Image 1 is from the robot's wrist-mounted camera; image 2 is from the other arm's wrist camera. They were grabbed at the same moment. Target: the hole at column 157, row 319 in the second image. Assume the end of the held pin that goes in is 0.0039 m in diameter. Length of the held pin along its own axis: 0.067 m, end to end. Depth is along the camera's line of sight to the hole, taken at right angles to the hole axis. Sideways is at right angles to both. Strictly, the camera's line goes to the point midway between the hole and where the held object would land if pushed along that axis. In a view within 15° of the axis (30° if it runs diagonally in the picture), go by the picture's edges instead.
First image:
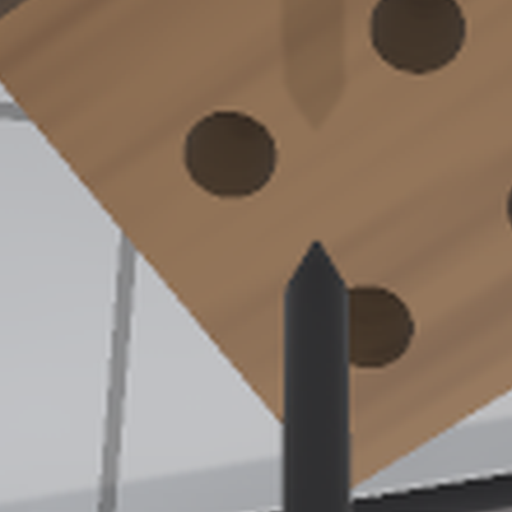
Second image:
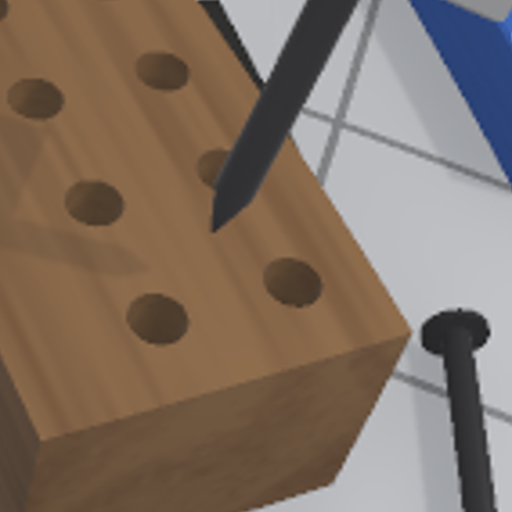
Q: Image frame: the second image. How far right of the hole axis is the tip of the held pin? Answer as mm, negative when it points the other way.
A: 2.5

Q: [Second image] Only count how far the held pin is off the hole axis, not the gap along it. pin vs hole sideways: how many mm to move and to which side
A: 2.5 mm, left

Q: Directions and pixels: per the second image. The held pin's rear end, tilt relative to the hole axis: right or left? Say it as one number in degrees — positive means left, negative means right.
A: -8

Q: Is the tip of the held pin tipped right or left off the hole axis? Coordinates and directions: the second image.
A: Left

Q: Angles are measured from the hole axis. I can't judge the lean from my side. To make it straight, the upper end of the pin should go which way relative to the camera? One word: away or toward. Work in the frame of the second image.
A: toward

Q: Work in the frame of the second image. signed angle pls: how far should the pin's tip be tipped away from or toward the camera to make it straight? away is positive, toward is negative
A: +5°

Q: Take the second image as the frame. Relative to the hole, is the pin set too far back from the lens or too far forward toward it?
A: Too far back from the lens, 6.3 mm.

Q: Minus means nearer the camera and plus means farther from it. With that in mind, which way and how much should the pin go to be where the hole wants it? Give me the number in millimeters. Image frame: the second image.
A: -6.3 mm
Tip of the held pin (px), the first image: (316, 243)
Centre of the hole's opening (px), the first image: (229, 155)
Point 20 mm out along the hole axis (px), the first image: (192, 284)
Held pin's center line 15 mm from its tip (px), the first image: (316, 380)
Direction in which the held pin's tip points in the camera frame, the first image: [0.00, -0.54, 0.84]
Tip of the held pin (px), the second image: (213, 230)
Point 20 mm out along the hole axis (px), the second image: (198, 181)
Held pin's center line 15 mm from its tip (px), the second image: (271, 120)
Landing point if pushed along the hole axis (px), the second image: (197, 278)
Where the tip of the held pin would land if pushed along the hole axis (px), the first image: (325, 197)
